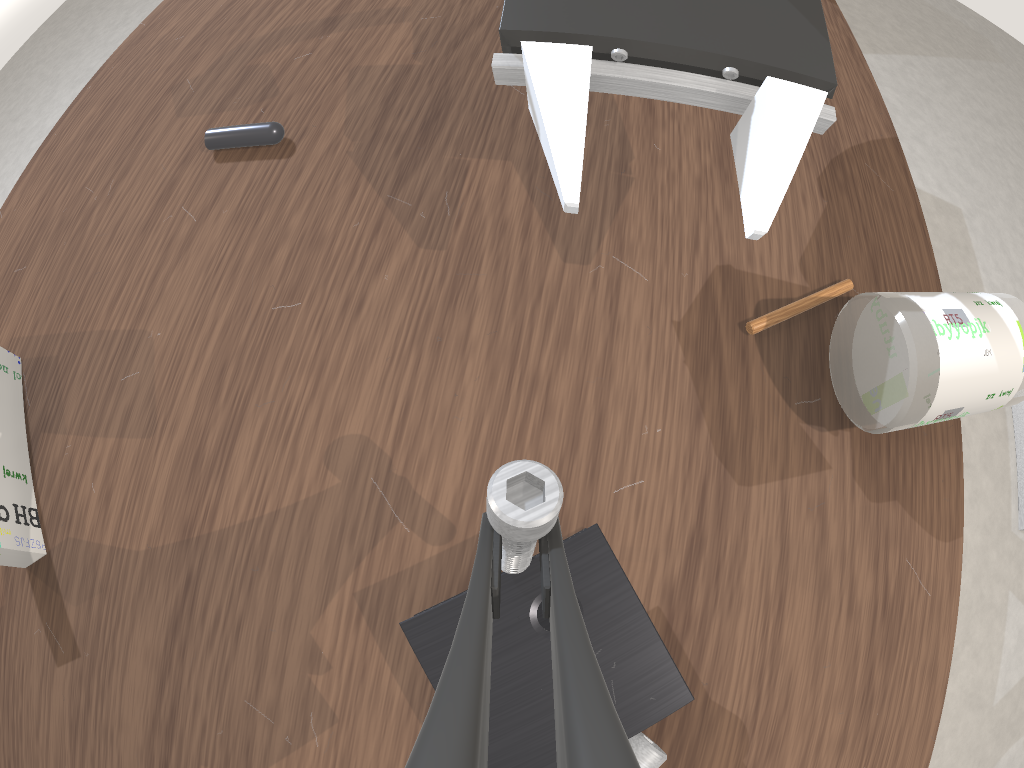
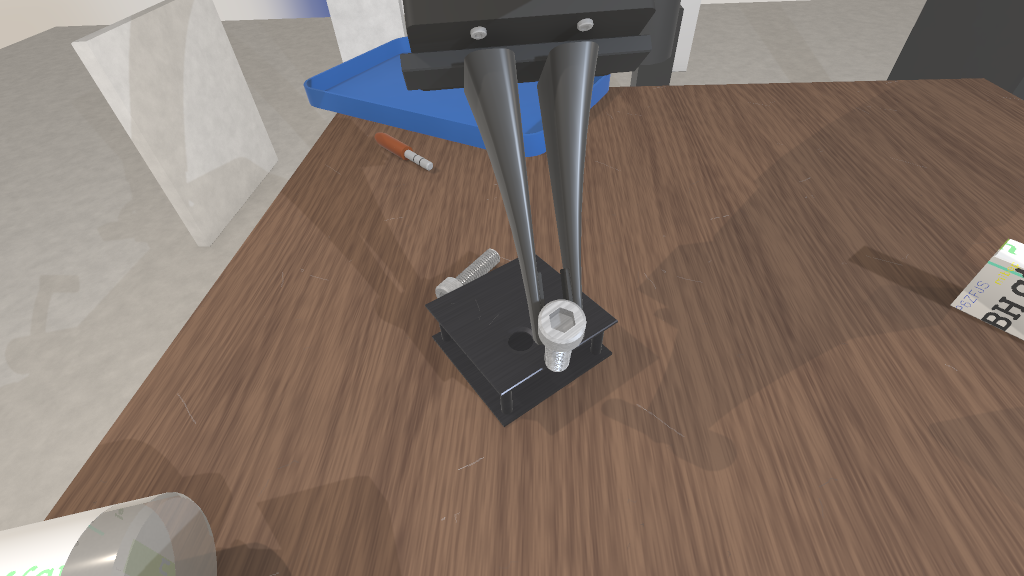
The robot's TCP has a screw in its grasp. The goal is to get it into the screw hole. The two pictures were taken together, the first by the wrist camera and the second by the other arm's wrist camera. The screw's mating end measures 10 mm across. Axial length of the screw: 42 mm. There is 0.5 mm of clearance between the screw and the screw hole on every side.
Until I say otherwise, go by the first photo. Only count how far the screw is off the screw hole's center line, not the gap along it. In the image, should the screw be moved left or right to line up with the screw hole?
Right

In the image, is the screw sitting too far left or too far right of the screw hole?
Left

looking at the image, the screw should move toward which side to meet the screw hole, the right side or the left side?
the right side

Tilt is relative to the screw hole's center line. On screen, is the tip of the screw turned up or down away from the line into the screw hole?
down

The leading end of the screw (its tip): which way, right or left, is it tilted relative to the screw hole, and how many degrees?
Left, 3°

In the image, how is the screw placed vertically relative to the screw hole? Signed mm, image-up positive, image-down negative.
+16 mm

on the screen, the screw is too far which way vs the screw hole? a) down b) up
b

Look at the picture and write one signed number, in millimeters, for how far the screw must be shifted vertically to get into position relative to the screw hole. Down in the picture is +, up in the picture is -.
+16 mm
